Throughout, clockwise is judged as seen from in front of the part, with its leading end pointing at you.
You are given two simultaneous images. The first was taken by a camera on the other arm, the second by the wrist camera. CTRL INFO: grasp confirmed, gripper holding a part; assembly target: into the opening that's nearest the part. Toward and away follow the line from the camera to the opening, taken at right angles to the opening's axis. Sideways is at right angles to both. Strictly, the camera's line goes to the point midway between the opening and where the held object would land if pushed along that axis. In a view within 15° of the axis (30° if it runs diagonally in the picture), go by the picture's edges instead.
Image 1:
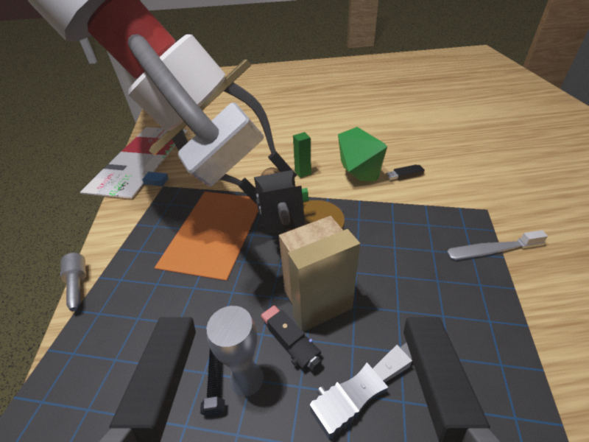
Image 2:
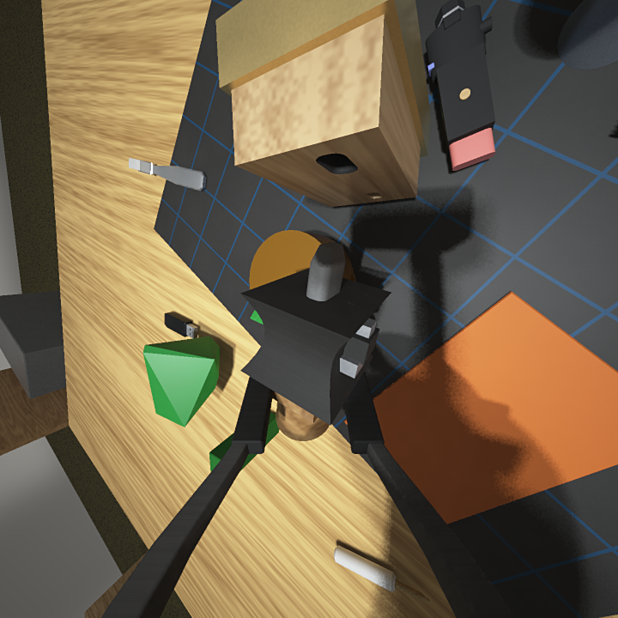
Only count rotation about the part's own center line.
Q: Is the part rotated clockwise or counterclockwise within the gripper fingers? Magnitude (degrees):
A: Clockwise, 32°
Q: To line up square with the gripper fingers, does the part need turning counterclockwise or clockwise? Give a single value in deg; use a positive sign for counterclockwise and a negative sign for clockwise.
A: +32
